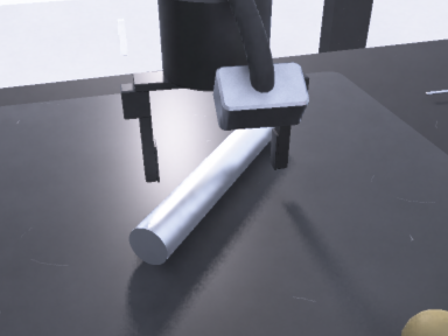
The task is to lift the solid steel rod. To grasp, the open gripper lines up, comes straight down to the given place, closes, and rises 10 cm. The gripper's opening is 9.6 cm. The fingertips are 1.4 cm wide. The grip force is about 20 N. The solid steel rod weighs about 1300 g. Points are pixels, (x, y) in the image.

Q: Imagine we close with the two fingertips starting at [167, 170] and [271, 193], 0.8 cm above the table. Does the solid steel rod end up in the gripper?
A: Yes
